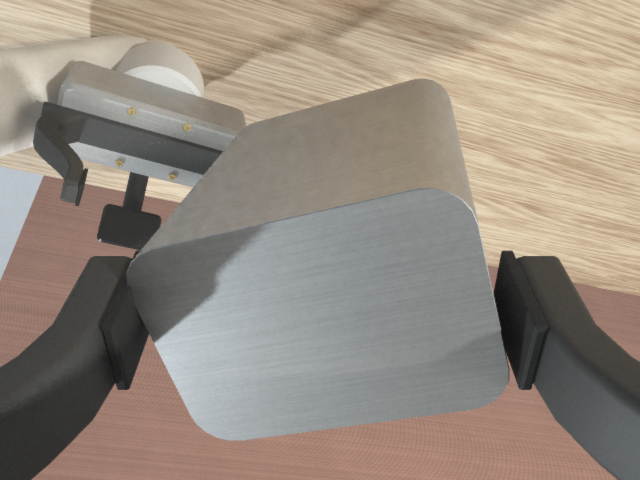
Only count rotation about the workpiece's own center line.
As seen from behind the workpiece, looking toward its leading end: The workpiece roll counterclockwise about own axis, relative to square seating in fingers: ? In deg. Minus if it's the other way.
+17

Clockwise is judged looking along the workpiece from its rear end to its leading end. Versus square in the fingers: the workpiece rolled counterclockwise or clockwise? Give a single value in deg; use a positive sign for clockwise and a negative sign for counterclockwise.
-17
